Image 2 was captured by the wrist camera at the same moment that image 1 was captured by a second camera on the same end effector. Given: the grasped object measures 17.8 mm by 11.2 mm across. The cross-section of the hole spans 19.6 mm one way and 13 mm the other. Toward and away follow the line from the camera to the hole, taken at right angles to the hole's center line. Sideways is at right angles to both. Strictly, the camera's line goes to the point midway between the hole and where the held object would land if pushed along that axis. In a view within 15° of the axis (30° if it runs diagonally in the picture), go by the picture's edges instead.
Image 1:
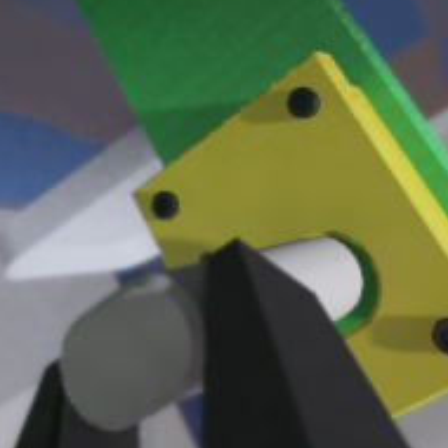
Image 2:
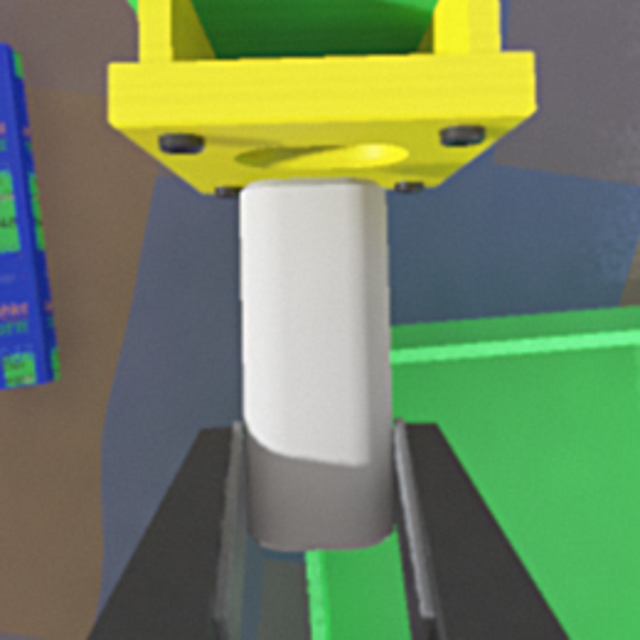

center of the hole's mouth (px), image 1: (311, 295)
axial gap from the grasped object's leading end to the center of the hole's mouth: 3.1 mm
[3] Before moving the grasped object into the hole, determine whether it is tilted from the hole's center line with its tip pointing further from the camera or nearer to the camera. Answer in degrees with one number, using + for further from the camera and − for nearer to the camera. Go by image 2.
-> 1
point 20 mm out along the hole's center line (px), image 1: (245, 318)
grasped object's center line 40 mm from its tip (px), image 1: (138, 350)
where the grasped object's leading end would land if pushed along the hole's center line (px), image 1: (314, 285)
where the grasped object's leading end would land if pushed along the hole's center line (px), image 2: (312, 159)
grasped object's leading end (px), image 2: (312, 184)
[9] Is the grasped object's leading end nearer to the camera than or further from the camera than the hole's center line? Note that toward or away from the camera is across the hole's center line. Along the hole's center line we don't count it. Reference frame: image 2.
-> further
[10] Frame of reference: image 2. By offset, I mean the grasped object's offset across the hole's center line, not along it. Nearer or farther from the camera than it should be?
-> farther
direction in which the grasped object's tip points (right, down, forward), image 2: [-0.02, -1.00, 0.04]
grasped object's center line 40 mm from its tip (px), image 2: (321, 514)
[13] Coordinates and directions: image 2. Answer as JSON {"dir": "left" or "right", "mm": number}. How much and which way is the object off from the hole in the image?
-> {"dir": "left", "mm": 1.0}
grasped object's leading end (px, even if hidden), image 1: (305, 288)
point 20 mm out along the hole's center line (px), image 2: (325, 322)
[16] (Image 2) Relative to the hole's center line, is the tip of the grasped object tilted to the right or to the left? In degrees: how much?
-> 0 degrees
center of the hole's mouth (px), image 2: (320, 157)
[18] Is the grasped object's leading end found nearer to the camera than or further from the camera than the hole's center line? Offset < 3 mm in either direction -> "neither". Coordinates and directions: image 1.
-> neither
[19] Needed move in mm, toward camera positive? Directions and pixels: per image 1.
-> -0.8 mm
